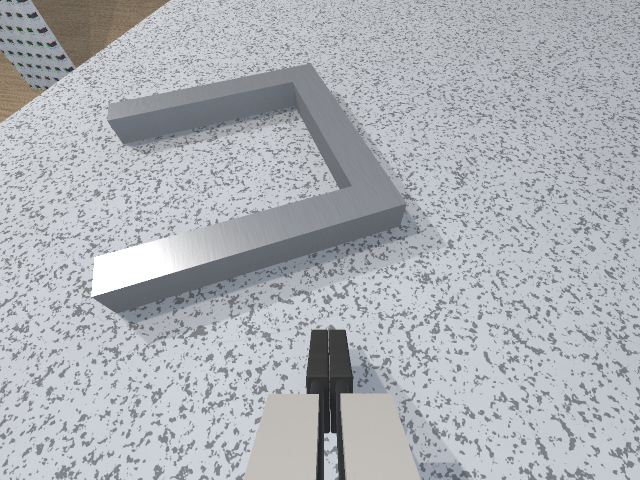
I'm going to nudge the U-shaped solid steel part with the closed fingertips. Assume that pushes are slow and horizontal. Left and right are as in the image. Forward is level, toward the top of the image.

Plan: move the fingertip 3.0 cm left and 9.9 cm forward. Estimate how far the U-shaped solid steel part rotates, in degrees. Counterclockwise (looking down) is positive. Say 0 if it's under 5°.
0
